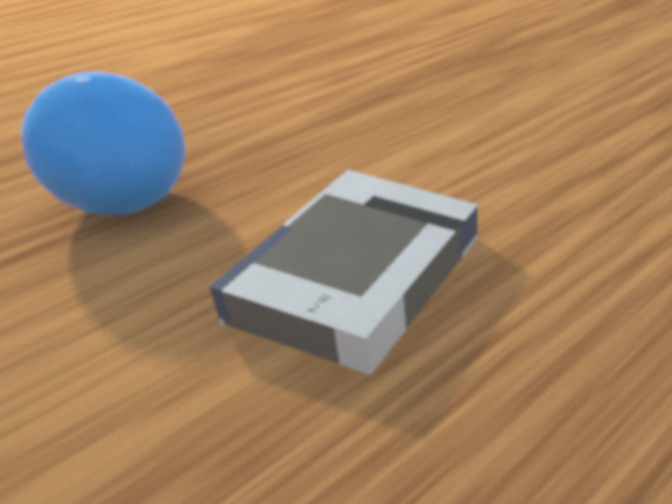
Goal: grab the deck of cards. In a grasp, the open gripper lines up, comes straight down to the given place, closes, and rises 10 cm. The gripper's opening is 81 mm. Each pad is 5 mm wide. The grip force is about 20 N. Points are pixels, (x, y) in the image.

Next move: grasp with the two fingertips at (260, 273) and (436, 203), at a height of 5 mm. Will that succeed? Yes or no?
No
